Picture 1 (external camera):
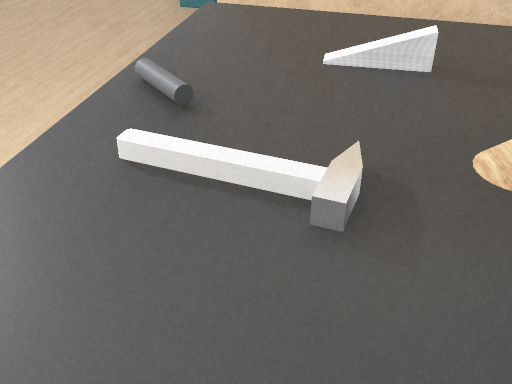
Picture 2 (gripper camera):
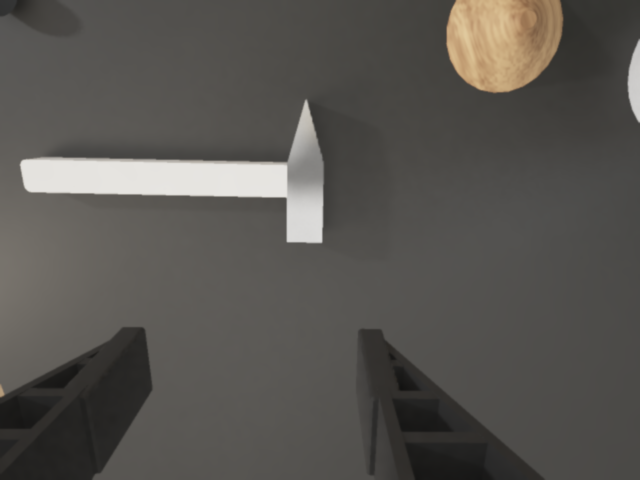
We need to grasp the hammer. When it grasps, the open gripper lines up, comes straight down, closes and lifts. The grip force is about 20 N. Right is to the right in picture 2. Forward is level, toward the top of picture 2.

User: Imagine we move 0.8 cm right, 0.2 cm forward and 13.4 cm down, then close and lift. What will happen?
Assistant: The fingers miss it, and close on air.
